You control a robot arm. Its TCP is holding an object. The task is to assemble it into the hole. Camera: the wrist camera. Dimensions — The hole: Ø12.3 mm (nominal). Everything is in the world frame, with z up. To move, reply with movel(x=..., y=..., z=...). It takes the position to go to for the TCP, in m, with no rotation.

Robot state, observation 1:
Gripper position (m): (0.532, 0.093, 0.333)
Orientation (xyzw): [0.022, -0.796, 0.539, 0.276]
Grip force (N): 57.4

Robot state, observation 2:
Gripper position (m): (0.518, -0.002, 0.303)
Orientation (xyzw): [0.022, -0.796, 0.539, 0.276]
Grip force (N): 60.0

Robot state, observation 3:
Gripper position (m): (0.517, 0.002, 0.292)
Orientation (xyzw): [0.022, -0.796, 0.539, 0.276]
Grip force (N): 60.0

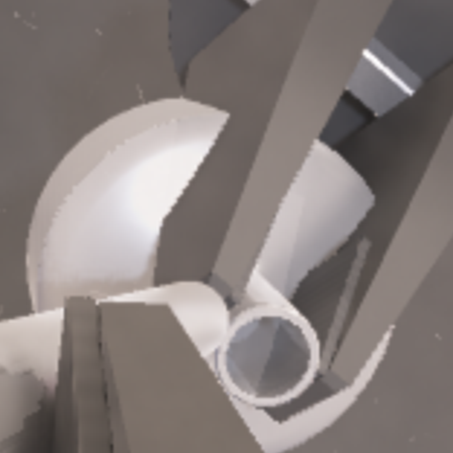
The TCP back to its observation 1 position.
movel(x=0.532, y=0.093, z=0.333)
